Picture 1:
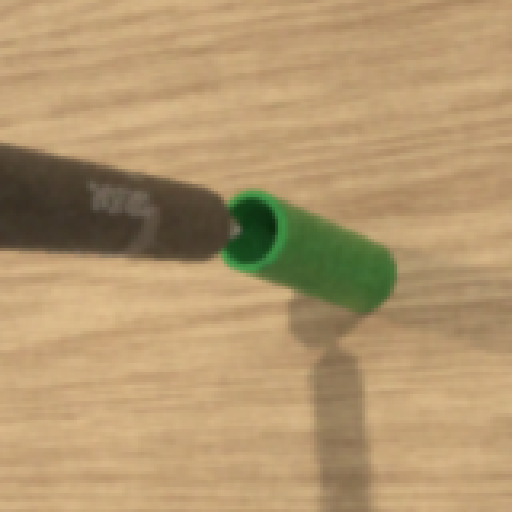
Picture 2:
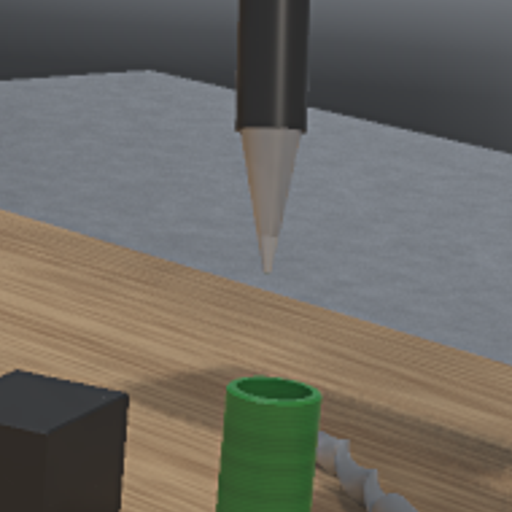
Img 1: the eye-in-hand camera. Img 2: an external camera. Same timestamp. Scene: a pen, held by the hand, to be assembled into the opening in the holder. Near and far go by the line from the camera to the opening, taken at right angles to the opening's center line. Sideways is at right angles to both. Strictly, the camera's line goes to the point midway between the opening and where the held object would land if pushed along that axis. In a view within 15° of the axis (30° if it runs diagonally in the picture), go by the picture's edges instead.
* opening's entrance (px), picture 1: (249, 231)
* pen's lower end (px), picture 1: (236, 229)
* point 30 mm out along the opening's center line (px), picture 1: (147, 190)
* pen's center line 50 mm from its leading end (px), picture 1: (124, 214)
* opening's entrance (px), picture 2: (274, 388)
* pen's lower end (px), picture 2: (267, 272)
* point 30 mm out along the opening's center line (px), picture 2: (292, 181)
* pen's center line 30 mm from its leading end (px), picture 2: (272, 65)
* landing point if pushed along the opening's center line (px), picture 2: (258, 375)
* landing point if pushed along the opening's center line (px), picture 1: (283, 248)
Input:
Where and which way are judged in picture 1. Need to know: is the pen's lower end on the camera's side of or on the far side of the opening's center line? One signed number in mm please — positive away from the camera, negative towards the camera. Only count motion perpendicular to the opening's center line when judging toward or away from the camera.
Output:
-7.1
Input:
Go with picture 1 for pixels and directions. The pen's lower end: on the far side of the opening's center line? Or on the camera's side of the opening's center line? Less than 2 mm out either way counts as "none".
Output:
camera's side
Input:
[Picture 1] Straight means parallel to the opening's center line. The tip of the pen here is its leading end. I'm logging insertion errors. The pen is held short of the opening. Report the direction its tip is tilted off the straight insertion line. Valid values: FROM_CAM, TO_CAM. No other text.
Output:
FROM_CAM
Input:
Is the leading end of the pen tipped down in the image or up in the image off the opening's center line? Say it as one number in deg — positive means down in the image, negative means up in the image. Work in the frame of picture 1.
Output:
-4
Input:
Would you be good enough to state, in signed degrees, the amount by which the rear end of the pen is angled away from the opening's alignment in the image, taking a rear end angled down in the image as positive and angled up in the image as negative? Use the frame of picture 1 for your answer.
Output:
+4°
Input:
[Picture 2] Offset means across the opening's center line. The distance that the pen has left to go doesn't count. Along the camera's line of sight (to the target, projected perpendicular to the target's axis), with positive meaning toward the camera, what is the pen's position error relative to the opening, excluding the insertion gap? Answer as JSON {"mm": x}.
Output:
{"mm": -6.7}
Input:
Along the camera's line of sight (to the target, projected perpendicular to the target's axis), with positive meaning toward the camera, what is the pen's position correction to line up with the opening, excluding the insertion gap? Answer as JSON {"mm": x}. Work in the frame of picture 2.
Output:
{"mm": 6.7}
